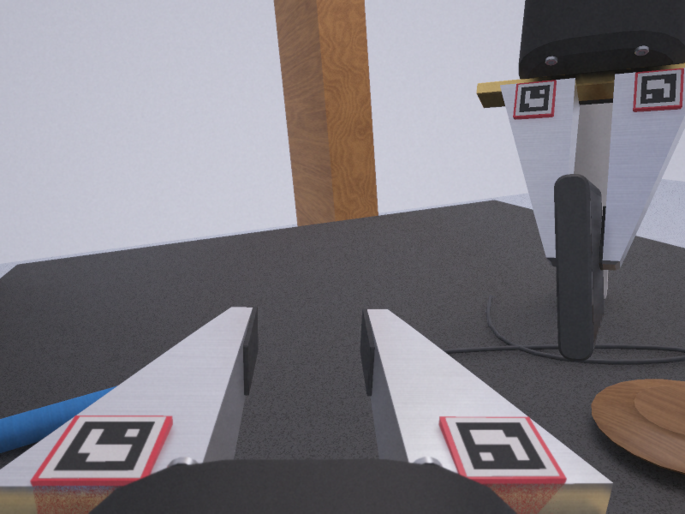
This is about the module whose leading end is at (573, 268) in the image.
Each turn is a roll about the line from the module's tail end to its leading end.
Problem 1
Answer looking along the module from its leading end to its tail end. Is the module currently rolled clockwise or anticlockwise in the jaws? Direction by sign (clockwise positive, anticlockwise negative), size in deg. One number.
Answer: -4
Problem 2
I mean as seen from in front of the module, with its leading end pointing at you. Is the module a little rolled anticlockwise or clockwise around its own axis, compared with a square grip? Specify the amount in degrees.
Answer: anticlockwise, 4°
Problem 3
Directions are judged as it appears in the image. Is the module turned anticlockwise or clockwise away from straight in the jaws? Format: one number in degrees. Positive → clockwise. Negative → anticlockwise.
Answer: -4
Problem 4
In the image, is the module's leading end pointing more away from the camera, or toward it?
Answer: toward
